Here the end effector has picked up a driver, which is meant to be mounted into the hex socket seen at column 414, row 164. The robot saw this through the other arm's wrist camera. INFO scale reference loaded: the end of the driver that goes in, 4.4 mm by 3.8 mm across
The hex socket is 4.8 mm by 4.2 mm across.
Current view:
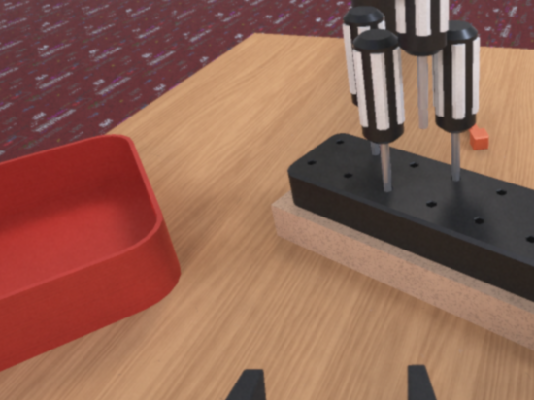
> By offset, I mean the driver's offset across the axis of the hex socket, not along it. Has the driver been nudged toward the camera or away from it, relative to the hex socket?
Toward it
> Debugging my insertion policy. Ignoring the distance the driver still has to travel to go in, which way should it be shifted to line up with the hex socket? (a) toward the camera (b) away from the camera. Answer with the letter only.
b
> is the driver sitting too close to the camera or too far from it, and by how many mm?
too close to the camera, 34.4 mm
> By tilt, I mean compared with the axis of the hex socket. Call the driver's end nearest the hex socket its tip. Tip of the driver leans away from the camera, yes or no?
No
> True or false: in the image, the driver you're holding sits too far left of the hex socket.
False
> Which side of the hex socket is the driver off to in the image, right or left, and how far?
Right, 5.3 mm
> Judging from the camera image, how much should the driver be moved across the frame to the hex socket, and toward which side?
5.3 mm toward the left
